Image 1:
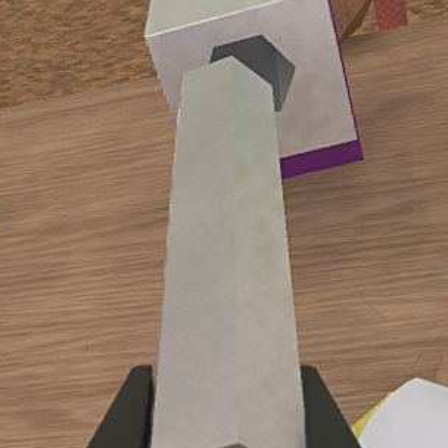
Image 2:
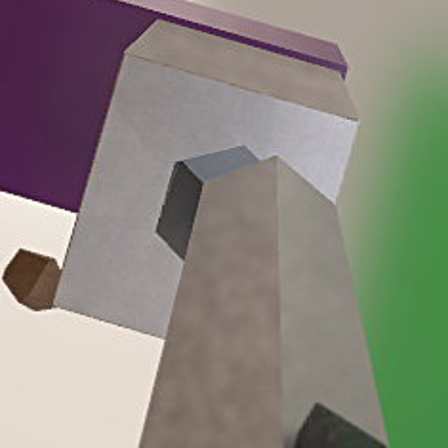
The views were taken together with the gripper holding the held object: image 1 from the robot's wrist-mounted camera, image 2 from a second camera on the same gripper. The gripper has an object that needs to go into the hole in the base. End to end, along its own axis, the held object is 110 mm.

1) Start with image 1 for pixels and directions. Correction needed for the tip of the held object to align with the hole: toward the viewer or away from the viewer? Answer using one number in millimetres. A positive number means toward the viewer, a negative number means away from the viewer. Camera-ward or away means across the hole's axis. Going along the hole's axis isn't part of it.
-4.1
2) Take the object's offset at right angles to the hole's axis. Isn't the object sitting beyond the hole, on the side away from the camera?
No
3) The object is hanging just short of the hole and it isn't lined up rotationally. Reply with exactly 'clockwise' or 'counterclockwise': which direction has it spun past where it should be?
counterclockwise
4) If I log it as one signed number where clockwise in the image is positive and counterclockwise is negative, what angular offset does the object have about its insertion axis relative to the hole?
-6°
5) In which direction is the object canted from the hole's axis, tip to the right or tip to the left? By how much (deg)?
0°
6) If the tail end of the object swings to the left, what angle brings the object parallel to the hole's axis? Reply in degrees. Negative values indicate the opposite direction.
0
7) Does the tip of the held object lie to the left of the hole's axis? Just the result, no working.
Yes
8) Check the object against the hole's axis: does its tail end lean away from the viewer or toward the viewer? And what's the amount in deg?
0°
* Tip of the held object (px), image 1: [224, 103]
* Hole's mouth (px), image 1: [248, 79]
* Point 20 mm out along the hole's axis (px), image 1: [250, 117]
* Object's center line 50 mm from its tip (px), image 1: [224, 229]
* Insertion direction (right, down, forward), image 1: [0.00, -0.60, 0.80]
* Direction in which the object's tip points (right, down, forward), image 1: [0.00, -0.60, 0.80]
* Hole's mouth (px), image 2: [224, 214]
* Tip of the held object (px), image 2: [263, 231]
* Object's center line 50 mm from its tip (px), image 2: [259, 365]
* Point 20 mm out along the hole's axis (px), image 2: [219, 250]
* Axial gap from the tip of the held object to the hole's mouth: 20.6 mm
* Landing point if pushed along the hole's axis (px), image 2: [264, 196]
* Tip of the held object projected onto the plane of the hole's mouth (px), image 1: [224, 64]
